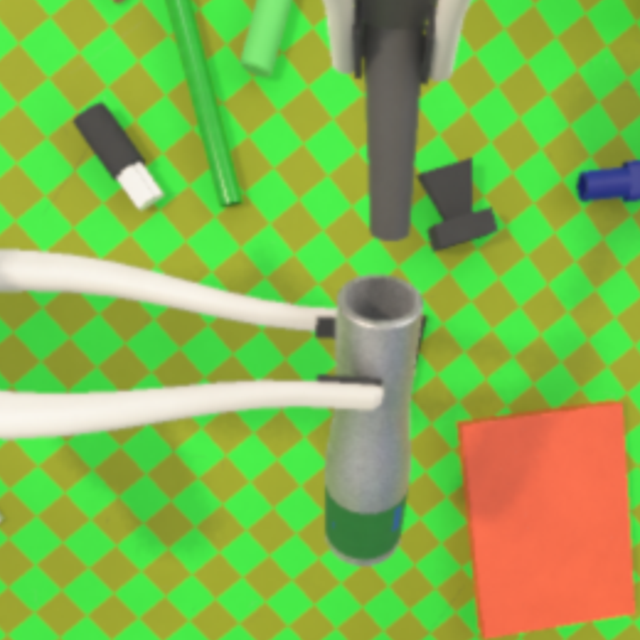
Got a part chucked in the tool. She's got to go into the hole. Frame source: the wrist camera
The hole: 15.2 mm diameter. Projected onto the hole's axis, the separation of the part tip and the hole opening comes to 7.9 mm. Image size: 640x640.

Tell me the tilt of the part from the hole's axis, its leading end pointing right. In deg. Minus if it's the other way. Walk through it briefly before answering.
Leading end at [389, 231]
30 mm back along its center line: [393, 88]
If it were straight, that would be at [401, 91]
The difference has a component of 8.3 px left
At about 5.27 px/mm, that's 8.3 / 5.27 = 1.6 mm
Its back end leans asin(1.6 / 30) = 3° that way, so its leading end points right
Answer: 3
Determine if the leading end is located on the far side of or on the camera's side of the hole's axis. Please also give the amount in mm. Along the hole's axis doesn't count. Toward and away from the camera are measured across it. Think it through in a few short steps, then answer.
Leading end at [389, 231], hole at [380, 299]
Gap along the axis ≈ 7.9 mm
Pushed straight in, it lands at [387, 261]
Its miss has a component of 38.4 px away from the camera
Scale that way ≈ 2.68 px/mm
Offset = 38.4 / 2.68 = 14.3 mm
Answer: far side, 14.3 mm
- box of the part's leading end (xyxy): [369, 220, 410, 241]
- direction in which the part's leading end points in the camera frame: [-0.02, 0.70, 0.71]
